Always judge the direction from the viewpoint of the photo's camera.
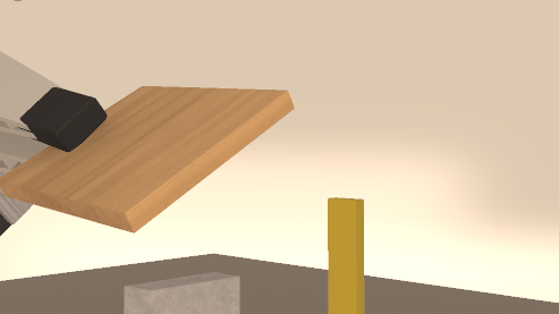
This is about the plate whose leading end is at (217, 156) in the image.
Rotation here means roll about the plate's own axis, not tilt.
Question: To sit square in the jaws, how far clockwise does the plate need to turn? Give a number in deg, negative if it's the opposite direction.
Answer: -13.5
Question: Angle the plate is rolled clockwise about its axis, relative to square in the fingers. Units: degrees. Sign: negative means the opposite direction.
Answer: 13.5
